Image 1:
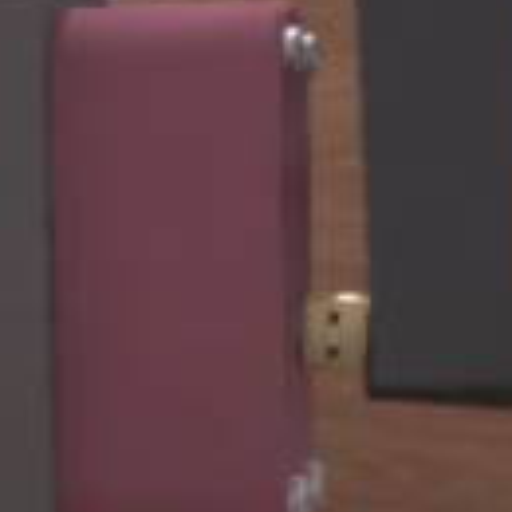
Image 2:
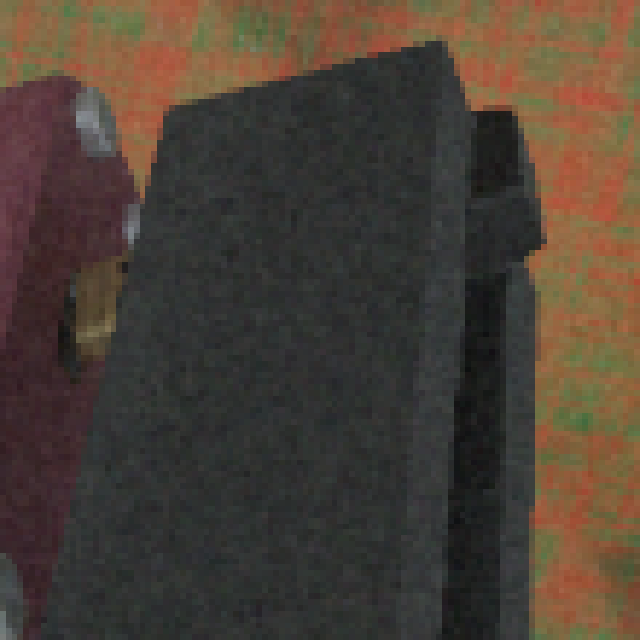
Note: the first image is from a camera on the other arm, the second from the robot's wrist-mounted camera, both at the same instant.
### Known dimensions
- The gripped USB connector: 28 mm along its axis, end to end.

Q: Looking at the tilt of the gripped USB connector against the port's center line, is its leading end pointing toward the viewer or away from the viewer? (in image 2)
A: Toward
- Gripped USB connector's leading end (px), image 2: (81, 314)
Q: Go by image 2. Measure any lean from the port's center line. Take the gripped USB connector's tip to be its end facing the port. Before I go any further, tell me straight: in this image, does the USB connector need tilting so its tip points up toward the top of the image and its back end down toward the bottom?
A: Yes
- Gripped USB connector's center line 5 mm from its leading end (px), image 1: (350, 335)
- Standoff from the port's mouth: 0.4 mm
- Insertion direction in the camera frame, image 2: [-0.96, 0.26, 0.10]
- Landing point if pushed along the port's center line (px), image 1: (300, 332)
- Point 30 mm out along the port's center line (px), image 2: (554, 198)
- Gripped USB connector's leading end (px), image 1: (304, 332)
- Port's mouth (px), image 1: (300, 324)
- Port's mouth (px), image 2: (74, 326)
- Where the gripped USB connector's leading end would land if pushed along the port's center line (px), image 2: (75, 316)
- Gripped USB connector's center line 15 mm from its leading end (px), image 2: (317, 241)
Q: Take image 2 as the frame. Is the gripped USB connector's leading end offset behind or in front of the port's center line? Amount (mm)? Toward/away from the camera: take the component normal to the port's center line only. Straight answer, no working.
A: 0.6 mm behind
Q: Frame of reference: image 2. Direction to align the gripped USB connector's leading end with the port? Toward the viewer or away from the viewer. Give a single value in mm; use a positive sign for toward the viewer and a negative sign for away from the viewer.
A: 0.6
